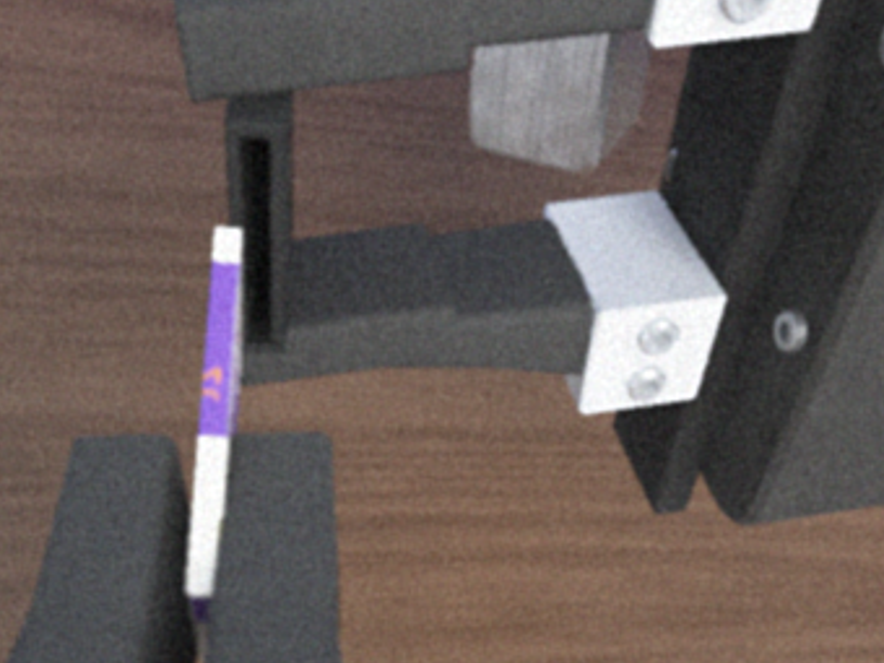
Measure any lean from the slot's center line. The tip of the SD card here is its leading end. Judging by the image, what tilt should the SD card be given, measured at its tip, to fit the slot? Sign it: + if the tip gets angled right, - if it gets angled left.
2.3°

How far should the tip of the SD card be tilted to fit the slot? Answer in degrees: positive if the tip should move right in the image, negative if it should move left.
+2.3°

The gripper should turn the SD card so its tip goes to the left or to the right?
So the tip goes to the right.

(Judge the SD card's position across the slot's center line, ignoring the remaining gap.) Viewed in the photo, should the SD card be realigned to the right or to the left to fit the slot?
Right

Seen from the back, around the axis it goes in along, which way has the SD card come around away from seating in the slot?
Clockwise

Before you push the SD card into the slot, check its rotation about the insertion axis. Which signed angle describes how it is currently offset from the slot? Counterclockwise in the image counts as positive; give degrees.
-3.7°

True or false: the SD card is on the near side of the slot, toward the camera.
True

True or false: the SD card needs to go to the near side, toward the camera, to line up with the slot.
False

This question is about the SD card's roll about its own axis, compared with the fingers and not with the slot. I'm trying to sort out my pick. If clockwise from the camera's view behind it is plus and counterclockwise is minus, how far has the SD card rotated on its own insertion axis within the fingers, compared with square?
7.6°

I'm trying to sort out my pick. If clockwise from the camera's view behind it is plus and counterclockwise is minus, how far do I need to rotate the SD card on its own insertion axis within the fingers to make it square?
-7.6°

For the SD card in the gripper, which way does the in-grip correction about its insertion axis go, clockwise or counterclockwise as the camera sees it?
counterclockwise

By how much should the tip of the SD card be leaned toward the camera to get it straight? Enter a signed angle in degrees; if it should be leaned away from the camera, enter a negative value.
-21.4°

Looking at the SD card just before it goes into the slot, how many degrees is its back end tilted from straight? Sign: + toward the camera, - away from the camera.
-21.4°
